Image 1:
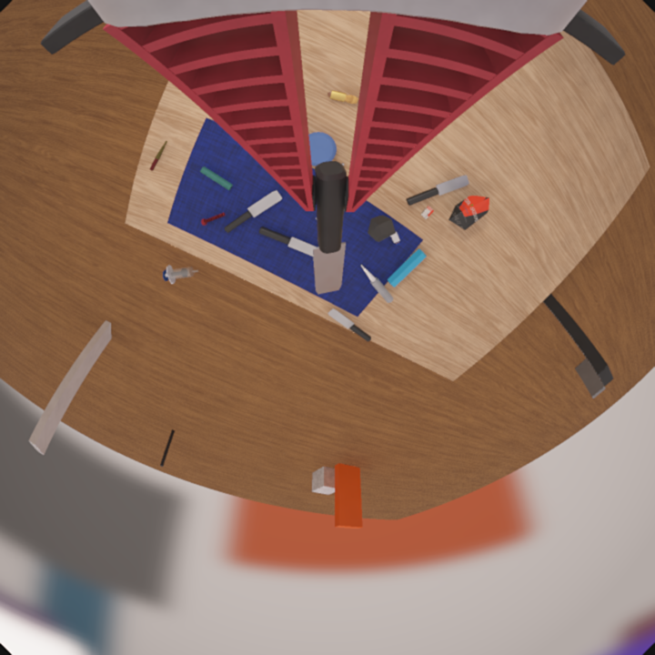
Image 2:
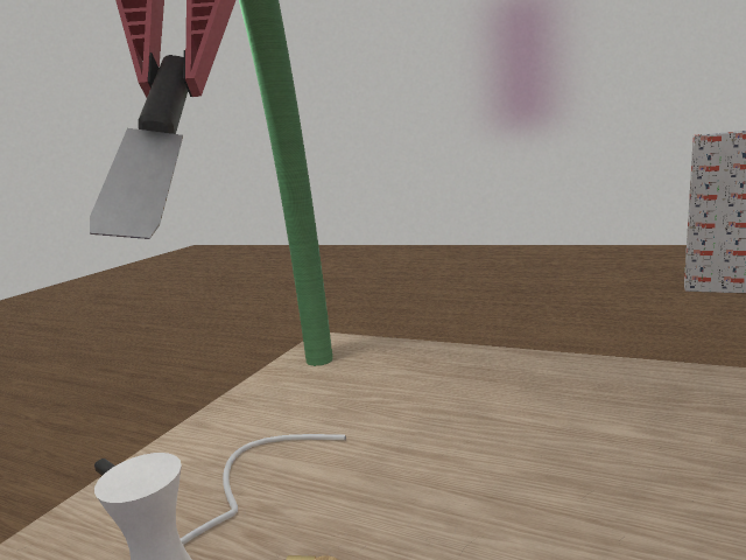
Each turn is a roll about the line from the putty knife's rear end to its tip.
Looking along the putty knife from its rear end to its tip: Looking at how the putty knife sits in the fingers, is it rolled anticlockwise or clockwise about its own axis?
anticlockwise
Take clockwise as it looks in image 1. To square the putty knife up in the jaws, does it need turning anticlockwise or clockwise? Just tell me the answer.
clockwise
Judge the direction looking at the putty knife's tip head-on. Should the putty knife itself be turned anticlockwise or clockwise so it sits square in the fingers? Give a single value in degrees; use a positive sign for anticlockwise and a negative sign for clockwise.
14
